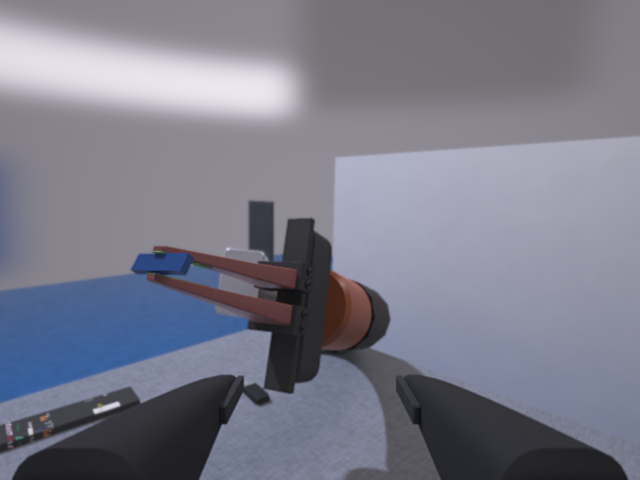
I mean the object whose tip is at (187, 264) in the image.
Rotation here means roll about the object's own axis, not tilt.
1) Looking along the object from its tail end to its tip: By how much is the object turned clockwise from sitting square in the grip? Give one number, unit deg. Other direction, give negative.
-17

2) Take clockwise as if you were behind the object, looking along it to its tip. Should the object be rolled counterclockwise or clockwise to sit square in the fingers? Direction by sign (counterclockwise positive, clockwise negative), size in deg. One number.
-17

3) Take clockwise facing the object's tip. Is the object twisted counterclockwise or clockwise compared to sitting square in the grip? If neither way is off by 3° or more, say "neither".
Clockwise

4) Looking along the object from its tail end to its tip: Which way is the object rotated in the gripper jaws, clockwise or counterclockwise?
Counterclockwise
